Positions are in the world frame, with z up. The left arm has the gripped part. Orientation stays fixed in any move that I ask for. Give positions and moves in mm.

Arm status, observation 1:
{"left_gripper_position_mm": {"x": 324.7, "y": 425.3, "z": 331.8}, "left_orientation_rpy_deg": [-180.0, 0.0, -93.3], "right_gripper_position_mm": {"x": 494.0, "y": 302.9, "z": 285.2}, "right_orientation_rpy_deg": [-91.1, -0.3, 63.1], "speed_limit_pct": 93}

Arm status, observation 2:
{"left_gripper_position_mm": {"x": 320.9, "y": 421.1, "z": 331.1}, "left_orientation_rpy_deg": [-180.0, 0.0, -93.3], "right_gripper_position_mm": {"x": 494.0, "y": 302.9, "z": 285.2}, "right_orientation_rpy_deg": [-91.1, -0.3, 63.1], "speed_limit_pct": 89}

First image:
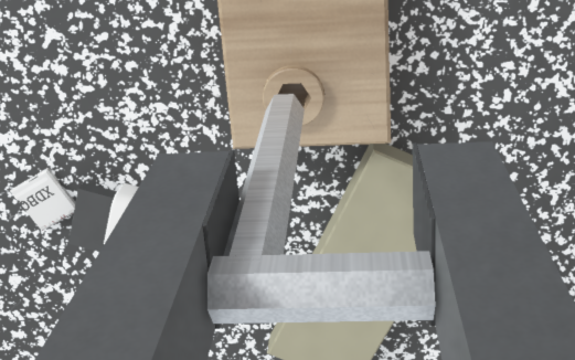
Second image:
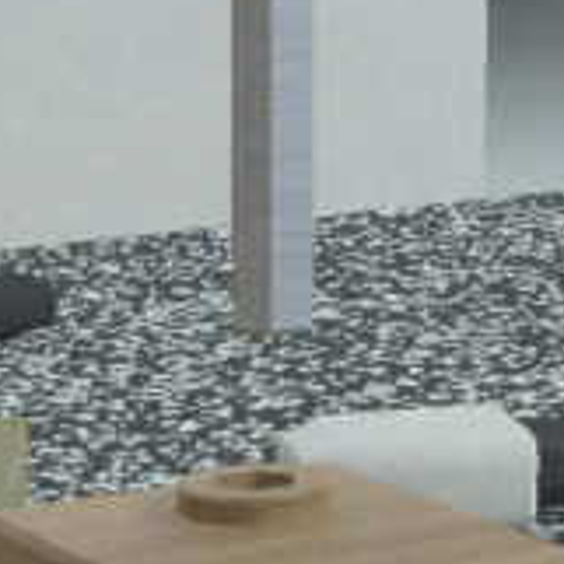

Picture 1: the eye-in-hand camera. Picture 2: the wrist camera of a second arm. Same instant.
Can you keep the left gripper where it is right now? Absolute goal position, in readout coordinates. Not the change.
{"x": 320.9, "y": 421.1, "z": 331.1}
